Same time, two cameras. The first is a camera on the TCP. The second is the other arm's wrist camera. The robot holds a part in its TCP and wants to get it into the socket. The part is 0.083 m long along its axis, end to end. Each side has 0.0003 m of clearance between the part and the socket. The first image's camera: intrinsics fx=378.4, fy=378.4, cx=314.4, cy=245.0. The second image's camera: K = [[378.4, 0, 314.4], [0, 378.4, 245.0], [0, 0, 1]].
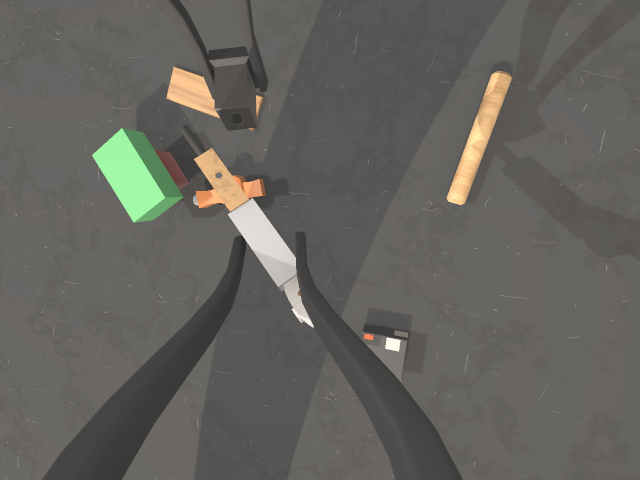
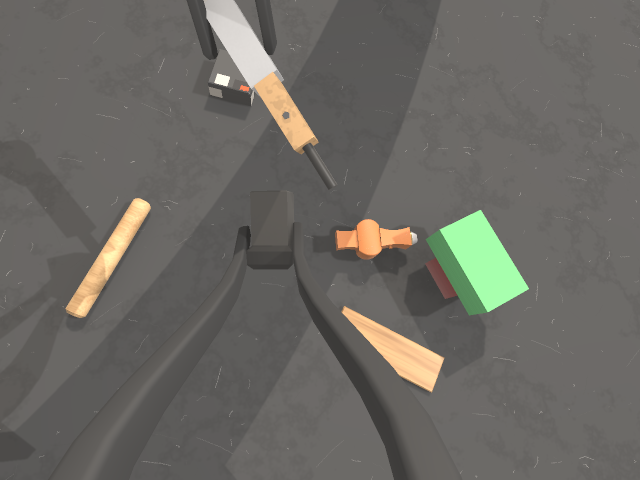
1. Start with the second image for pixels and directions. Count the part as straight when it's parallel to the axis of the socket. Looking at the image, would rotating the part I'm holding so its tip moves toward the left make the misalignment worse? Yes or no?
No
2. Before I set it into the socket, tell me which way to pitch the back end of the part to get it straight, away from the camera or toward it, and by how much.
Toward the camera by 4°
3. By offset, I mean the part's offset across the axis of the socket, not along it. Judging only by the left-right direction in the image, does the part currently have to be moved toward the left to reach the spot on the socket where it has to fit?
Yes
